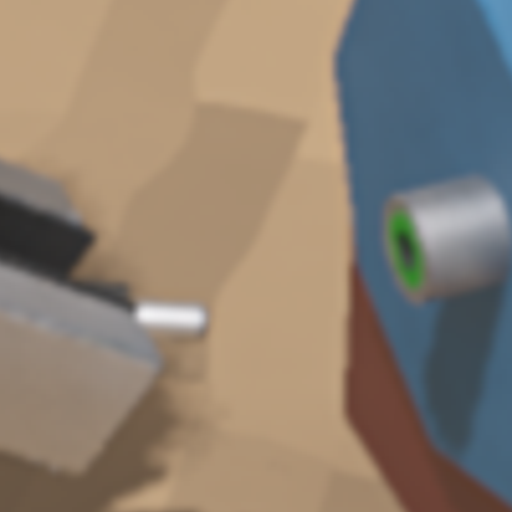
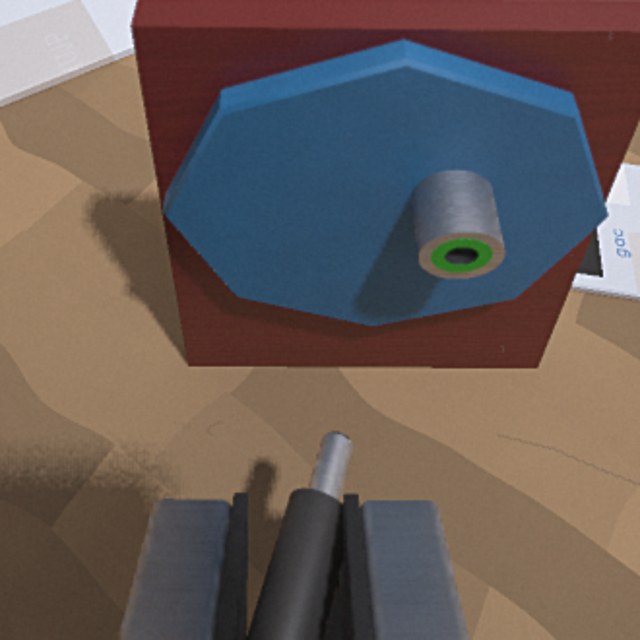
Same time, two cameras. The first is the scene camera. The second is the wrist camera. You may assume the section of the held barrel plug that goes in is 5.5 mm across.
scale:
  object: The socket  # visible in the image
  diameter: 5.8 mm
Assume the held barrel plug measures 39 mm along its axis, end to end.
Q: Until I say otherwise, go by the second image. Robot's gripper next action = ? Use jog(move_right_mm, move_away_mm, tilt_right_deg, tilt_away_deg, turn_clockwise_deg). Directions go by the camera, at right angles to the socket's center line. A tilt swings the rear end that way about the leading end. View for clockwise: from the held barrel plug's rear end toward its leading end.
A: jog(23.1, -19.8, 16, 10, 0)
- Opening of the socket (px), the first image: (406, 250)
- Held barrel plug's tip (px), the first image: (205, 323)
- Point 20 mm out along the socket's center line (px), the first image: (264, 286)
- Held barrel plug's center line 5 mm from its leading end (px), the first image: (169, 321)
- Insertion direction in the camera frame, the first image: [0.89, -0.20, 0.41]
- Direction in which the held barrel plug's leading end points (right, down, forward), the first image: [0.96, 0.08, 0.25]
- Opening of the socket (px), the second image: (461, 256)
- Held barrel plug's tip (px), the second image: (339, 438)
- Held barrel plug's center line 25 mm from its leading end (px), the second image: (292, 613)
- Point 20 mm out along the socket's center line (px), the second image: (481, 379)
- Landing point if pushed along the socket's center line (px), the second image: (336, 321)
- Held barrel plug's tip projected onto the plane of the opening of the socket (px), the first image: (338, 289)
